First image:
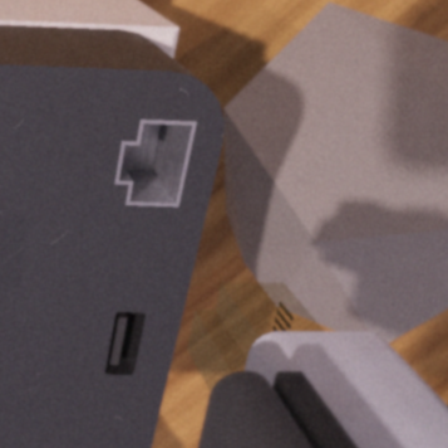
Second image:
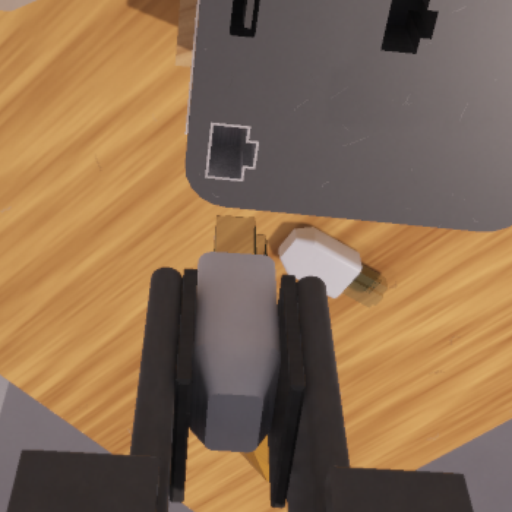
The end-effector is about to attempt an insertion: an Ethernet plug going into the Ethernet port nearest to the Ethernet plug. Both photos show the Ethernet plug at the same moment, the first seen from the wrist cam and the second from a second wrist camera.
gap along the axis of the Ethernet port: 40.6 mm
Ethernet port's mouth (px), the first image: (160, 164)
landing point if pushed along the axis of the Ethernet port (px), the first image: (149, 193)
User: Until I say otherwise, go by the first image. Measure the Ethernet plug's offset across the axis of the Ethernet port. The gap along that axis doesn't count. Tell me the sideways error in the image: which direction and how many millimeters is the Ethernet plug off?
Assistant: Left, 0.9 mm
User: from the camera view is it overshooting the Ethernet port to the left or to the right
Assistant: to the left
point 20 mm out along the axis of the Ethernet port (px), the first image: (199, 216)
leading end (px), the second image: (233, 243)
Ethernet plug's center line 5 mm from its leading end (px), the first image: (257, 353)
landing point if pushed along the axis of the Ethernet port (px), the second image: (233, 133)
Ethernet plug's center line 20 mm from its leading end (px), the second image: (233, 316)
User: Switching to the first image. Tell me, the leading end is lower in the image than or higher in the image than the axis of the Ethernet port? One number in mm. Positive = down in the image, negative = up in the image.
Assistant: 4.6
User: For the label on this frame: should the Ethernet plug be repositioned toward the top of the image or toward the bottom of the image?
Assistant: Top
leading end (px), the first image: (240, 328)
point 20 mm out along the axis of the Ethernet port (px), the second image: (226, 202)
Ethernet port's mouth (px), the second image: (227, 152)
